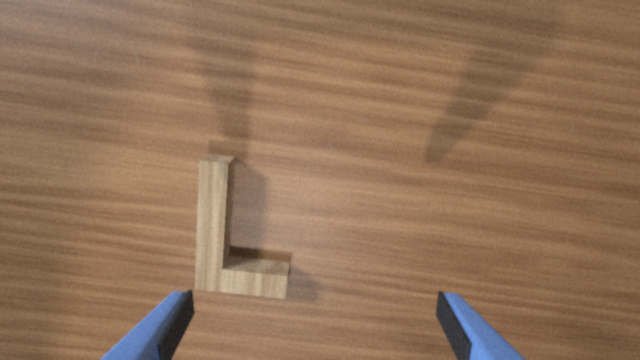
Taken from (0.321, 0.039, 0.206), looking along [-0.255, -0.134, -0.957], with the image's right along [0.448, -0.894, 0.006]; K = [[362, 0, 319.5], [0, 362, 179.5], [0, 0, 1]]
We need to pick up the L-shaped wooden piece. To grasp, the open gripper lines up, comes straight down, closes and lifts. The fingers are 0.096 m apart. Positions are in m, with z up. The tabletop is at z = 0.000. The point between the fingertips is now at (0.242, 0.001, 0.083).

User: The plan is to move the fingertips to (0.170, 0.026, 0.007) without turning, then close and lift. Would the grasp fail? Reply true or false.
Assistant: true

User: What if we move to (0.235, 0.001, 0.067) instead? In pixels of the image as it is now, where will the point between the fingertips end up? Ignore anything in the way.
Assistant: (308, 292)
